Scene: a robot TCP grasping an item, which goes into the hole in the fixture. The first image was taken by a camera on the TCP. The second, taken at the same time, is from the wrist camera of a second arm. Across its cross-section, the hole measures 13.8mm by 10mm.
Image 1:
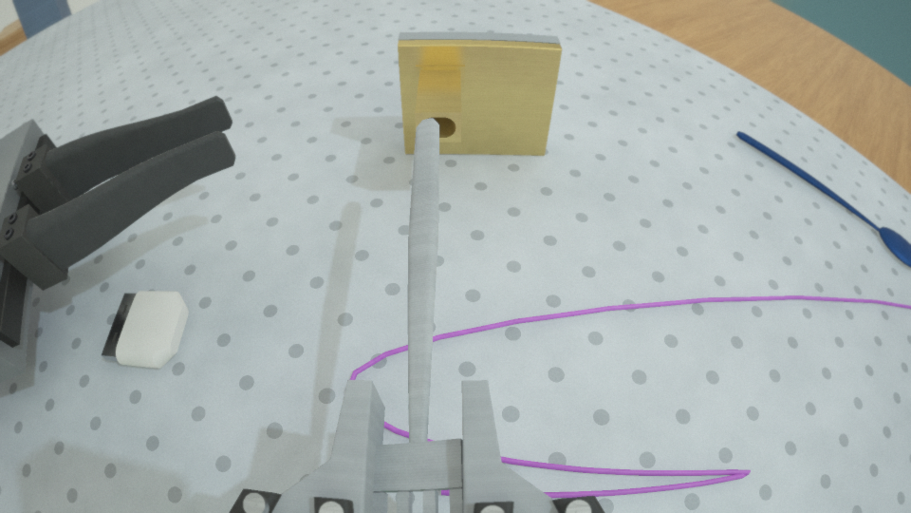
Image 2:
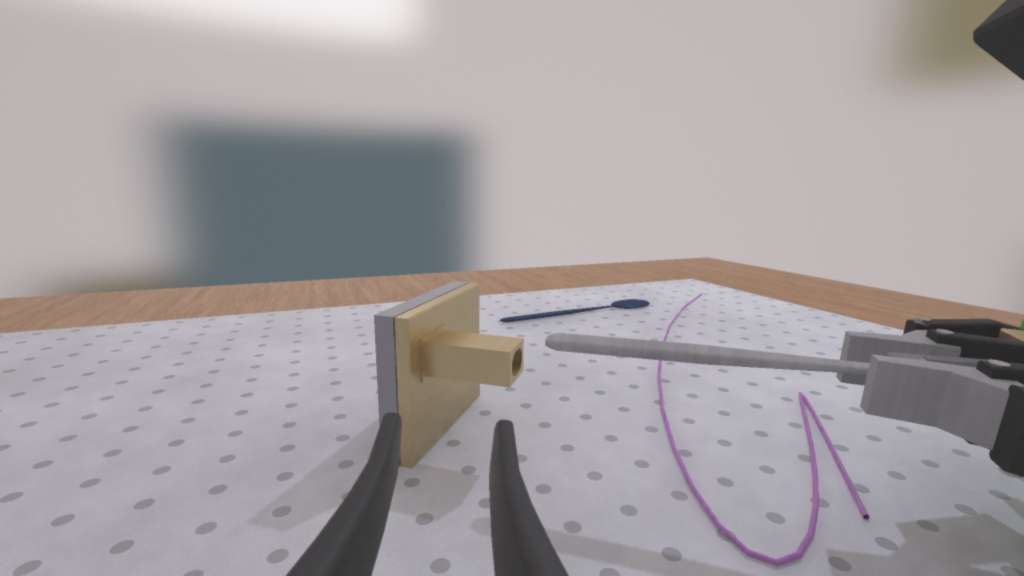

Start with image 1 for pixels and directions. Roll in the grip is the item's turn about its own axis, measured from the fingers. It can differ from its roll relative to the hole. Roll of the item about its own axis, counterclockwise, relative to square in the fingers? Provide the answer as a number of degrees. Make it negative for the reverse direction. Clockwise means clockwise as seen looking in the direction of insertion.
14

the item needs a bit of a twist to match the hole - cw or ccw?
cw

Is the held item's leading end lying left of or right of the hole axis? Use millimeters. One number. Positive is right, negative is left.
-4

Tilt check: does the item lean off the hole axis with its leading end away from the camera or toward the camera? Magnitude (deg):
Away, 1°

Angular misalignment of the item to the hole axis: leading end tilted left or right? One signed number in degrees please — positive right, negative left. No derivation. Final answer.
-1

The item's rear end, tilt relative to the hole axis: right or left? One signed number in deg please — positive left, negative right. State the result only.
-1

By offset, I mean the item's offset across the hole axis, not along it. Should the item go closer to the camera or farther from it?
Farther

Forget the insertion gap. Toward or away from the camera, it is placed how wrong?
Too much toward the camera
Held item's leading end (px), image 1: (428, 122)
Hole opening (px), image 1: (438, 127)
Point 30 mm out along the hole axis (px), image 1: (436, 176)
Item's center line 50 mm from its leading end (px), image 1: (423, 220)
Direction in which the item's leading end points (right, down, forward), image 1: [-0.02, -0.76, 0.64]
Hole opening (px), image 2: (517, 362)
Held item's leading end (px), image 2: (546, 340)
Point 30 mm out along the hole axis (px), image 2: (592, 370)
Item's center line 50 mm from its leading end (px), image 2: (685, 352)
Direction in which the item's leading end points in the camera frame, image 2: [-0.96, -0.05, 0.27]
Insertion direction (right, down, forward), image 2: [-0.96, -0.07, 0.28]
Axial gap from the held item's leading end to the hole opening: 13 mm
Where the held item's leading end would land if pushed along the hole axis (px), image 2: (514, 337)
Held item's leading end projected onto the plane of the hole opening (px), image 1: (429, 103)

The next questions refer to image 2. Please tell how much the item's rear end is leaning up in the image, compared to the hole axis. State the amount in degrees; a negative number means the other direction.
1
